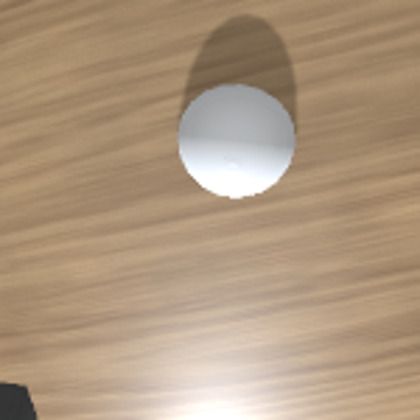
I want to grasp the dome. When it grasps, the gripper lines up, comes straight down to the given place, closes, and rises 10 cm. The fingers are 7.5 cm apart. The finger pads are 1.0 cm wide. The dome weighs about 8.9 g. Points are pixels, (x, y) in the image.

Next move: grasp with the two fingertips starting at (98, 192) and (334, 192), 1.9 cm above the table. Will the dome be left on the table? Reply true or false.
true
